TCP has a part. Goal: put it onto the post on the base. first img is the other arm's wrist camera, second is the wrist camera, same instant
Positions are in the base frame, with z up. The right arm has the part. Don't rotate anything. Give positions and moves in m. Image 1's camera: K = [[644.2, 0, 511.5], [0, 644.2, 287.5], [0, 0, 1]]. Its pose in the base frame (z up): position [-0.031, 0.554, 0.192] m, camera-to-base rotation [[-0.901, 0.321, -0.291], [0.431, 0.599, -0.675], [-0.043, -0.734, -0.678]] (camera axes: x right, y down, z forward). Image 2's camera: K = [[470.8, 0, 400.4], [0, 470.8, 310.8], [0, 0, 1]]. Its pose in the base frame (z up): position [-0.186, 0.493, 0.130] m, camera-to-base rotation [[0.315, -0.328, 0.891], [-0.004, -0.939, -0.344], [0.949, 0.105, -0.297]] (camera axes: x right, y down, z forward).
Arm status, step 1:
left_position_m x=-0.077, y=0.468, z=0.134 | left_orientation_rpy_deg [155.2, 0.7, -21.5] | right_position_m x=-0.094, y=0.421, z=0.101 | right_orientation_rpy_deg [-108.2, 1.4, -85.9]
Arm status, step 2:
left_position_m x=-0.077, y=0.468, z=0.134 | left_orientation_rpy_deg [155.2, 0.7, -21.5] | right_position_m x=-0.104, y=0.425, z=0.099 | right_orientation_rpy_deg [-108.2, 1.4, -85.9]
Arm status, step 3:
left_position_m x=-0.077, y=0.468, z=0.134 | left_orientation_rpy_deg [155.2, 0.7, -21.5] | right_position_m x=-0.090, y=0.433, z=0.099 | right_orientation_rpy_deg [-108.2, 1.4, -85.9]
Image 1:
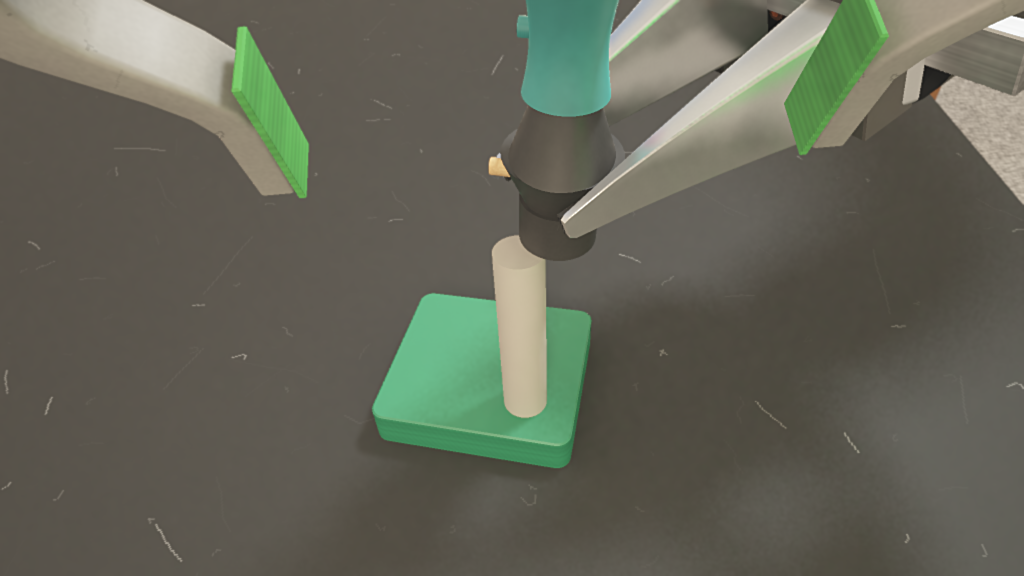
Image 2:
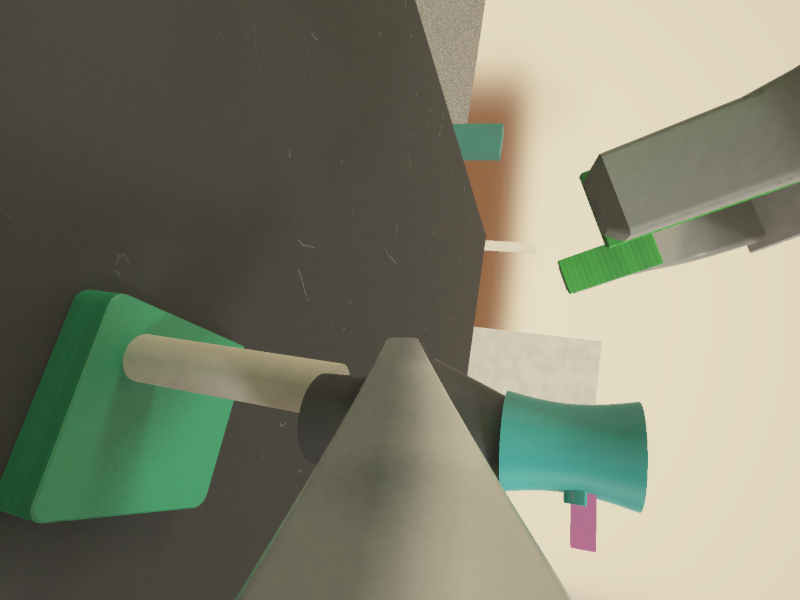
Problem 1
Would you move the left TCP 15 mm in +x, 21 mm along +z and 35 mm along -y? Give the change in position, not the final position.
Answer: x=0.015, y=-0.035, z=0.021
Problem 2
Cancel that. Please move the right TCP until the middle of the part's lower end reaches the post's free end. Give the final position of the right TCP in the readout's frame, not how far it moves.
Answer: x=-0.078, y=0.433, z=0.098
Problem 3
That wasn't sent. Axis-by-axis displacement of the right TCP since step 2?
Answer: x=0.014, y=0.008, z=0.000
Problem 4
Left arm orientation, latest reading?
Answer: [155.2, 0.7, -21.5]
